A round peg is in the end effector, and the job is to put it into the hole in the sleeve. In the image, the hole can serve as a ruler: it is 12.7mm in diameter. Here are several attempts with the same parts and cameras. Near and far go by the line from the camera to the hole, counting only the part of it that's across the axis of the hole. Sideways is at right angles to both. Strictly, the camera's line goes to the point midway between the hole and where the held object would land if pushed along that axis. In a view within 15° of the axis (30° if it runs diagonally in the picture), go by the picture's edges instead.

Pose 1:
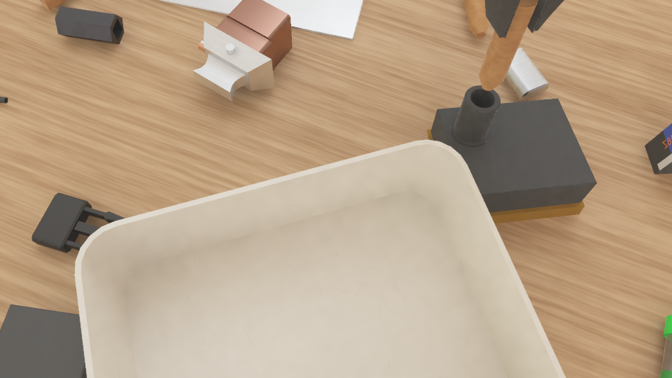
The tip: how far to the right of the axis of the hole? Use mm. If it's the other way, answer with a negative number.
0
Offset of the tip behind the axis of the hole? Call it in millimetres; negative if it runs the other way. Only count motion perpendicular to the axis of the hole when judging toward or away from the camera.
0
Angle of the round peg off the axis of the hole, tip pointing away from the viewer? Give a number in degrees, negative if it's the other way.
0
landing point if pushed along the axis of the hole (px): (482, 98)

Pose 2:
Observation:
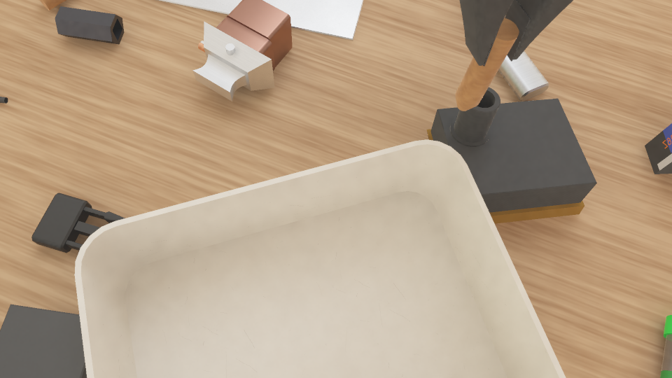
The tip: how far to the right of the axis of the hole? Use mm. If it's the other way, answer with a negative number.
-8
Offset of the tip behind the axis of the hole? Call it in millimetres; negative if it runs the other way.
-12
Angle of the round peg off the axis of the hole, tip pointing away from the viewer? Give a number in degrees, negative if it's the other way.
2
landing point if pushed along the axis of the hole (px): (461, 109)

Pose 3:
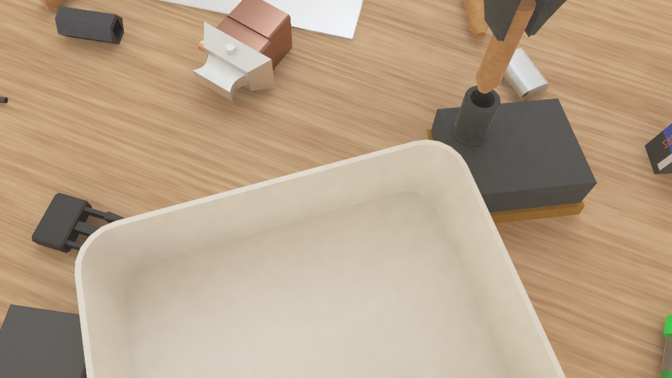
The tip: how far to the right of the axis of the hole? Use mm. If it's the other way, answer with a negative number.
-1
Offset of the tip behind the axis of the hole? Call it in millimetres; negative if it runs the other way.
2
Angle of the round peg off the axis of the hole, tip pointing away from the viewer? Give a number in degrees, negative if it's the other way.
-1
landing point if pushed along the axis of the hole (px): (481, 94)

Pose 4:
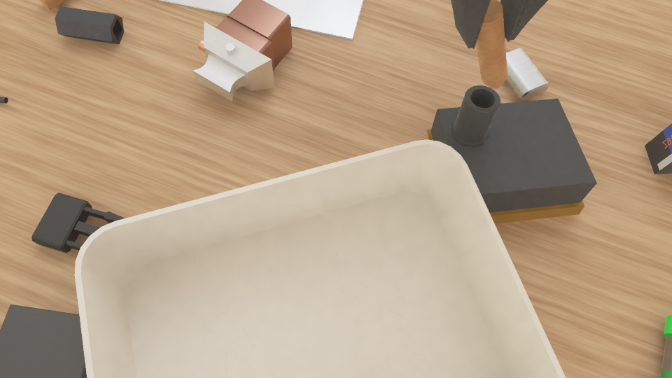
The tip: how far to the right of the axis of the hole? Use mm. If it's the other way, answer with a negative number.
3
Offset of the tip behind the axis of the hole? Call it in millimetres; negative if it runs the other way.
3
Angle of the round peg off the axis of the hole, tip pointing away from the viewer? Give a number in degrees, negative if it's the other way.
15
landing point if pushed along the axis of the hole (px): (490, 96)
